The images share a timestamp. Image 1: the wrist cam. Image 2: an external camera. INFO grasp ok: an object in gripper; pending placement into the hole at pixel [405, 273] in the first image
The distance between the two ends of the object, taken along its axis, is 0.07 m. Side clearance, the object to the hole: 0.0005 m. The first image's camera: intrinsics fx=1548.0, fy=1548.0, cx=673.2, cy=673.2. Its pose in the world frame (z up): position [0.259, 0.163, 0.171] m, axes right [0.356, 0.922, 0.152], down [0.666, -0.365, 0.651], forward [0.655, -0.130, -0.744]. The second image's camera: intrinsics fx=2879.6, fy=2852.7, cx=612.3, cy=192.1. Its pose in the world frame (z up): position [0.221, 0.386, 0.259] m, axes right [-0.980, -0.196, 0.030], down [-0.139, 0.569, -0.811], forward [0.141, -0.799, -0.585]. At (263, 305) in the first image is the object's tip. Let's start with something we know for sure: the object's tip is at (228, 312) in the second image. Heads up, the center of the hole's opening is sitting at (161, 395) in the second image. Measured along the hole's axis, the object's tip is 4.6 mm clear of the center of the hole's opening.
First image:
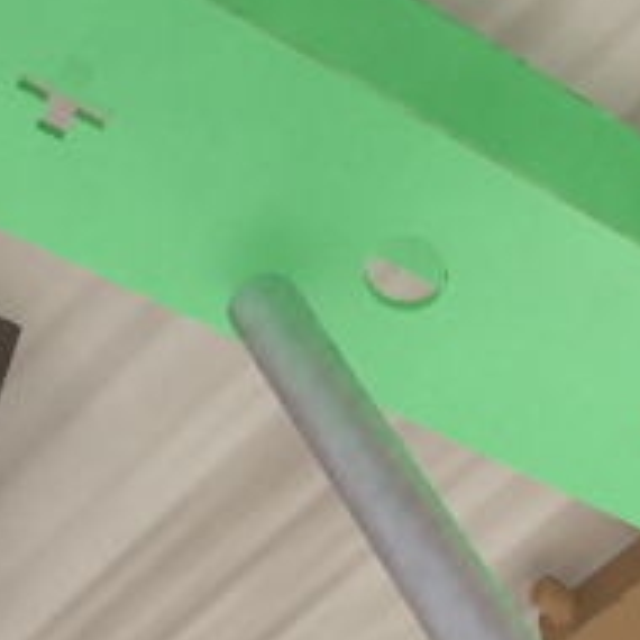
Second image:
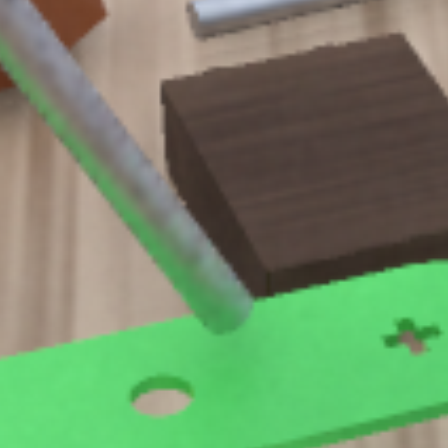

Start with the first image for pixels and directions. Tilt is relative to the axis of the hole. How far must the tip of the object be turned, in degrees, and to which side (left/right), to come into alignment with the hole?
24 degrees, right

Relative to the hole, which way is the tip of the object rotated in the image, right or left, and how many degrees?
Left, 24 degrees

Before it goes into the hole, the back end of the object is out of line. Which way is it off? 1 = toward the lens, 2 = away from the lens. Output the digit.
2

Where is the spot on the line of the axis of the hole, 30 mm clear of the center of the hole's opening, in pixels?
(414, 447)

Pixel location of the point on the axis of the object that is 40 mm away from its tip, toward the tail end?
(461, 607)

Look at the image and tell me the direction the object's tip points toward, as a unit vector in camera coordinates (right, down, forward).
[-0.51, -0.70, 0.49]

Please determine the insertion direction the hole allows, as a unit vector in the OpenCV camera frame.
[-0.15, -0.65, 0.74]

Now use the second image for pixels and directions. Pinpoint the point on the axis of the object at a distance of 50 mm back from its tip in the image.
(26, 47)

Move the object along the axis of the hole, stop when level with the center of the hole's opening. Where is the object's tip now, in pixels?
(230, 341)

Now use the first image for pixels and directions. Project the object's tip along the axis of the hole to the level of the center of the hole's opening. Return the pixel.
(265, 281)

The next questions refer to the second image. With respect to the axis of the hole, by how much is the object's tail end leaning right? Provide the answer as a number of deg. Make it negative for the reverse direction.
-24

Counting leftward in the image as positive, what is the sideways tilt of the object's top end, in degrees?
24°
